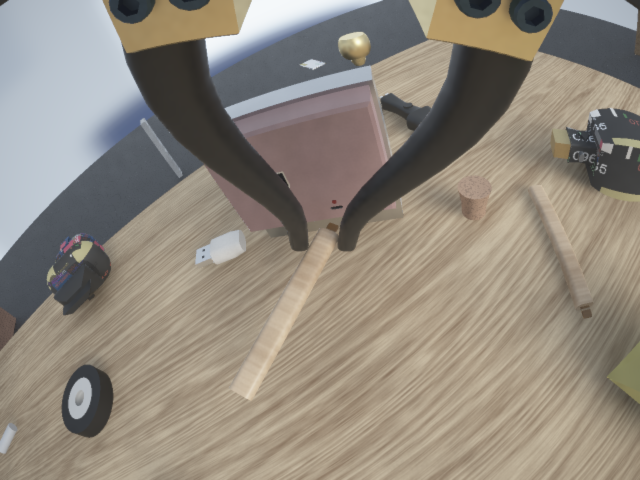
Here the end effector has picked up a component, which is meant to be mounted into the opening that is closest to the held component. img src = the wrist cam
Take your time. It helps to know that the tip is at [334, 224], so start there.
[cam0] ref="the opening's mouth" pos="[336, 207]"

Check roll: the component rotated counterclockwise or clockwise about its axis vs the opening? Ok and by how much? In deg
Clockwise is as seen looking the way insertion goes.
Hard to tell from this view: somewhere between 29° clockwise and 3° counterclockwise. A closer look or another angle would help.
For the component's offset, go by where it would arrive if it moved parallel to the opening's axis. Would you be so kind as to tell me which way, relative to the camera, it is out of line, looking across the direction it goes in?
Toward the camera
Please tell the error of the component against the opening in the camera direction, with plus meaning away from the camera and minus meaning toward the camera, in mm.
-1.3 mm
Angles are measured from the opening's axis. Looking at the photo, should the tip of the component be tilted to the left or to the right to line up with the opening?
To the left.
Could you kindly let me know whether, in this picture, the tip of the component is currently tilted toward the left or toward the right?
The tip is tilted toward the right.
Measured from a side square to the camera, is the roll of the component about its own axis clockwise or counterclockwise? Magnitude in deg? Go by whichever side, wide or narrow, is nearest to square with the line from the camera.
Unclear from this view: somewhere between 4° clockwise and 28° counterclockwise. A closer look or another angle would help.
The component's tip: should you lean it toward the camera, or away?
away
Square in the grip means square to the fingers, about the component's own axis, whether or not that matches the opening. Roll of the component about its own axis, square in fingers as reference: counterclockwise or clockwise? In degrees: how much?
Unclear from this view: somewhere between 5° clockwise and 27° counterclockwise. A closer look or another angle would help.
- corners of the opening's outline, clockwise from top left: [330, 207], [341, 205], [342, 207], [331, 209]
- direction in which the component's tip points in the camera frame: [0.43, -0.77, 0.46]
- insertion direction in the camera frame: [0.08, -0.78, 0.62]
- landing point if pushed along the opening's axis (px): [335, 205]
